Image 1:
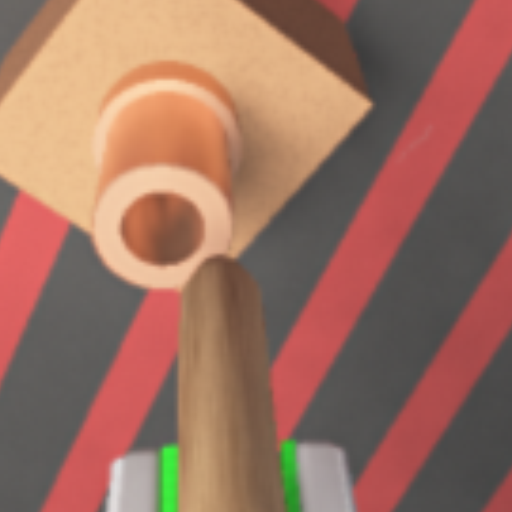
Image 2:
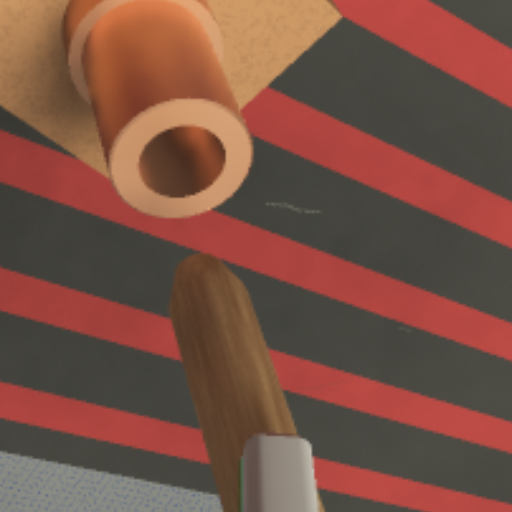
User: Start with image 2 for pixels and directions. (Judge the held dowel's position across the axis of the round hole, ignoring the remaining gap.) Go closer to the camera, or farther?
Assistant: Closer.
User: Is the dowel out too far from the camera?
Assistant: Yes
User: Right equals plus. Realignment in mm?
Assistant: 3 mm
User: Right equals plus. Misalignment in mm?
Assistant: -3 mm
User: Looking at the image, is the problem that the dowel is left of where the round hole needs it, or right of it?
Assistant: It's left of it.
